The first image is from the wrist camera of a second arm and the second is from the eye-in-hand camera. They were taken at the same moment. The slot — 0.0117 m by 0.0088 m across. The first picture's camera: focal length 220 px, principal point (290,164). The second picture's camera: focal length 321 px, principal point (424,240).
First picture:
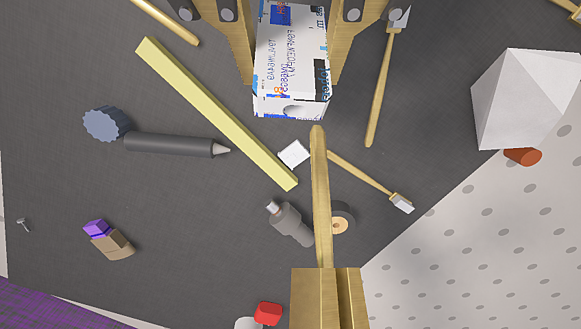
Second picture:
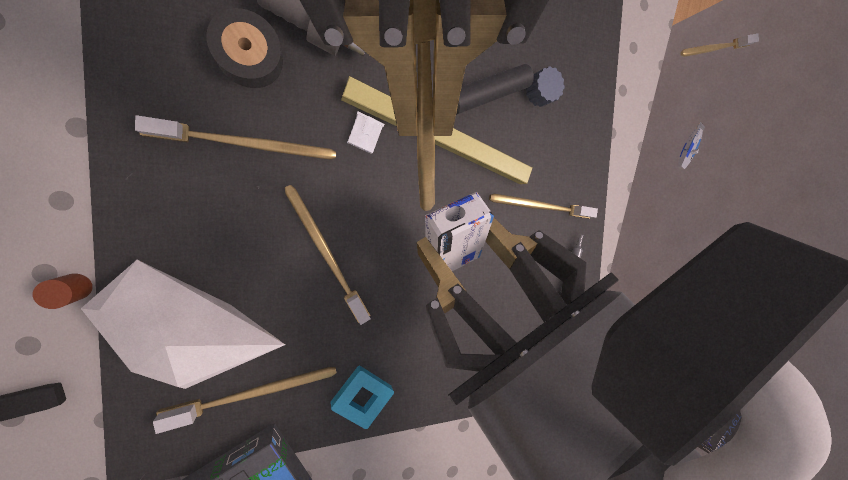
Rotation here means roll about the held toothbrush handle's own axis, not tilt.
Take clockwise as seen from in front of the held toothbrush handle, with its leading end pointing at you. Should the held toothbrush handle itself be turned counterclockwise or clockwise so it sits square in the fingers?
counterclockwise
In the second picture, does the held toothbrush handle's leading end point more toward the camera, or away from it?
away
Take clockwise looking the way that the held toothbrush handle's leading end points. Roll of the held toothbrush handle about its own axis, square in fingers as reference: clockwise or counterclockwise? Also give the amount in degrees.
counterclockwise, 20°
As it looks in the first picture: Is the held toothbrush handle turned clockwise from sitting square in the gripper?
no
